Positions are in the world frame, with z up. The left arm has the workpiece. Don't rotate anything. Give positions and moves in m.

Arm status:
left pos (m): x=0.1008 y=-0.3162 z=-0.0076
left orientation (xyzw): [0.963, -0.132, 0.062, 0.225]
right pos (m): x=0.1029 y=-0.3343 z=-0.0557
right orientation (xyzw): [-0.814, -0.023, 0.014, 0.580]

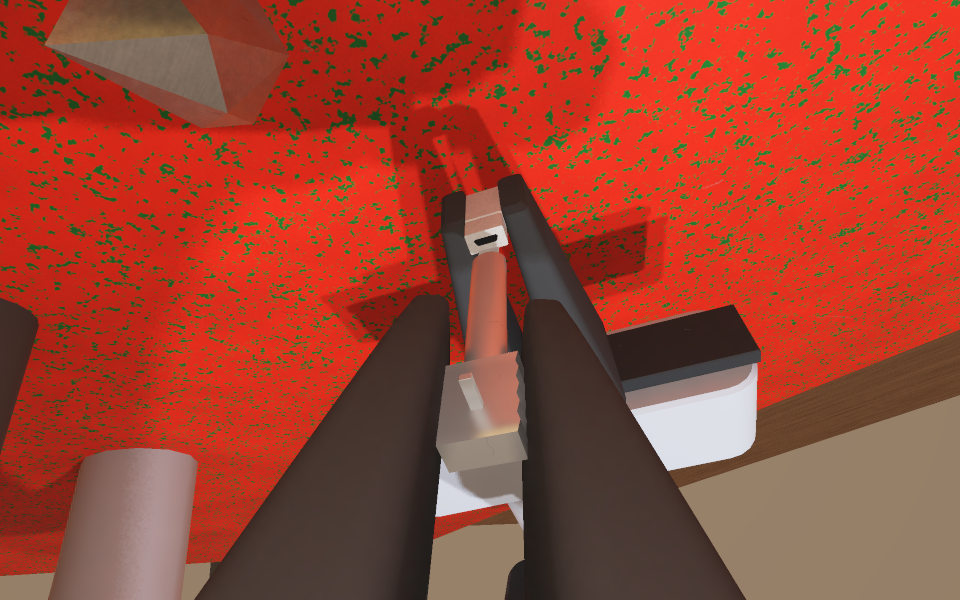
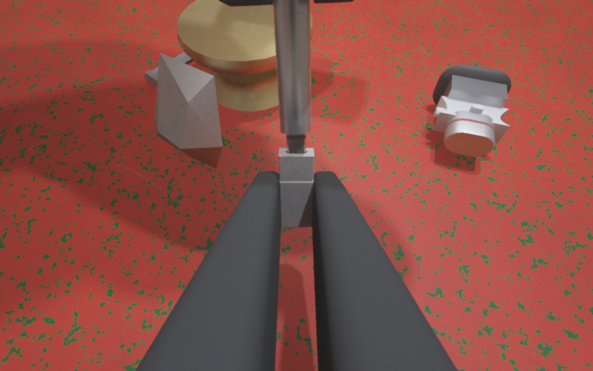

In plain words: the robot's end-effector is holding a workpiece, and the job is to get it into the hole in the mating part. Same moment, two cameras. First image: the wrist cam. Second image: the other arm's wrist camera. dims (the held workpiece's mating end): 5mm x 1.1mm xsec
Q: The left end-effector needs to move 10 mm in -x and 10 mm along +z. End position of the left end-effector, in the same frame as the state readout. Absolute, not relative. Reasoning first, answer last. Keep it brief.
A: Now at x=0.1008 y=-0.3162 z=-0.0076
Move by x=-0.0100 y=0.0000 z=0.0100
x: 0.1008 - 0.0100 = 0.0908
y: -0.3162 + 0.0000 = -0.3162
z: -0.0076 + 0.0100 = 0.0024
Final answer: x=0.0908 y=-0.3162 z=0.0024
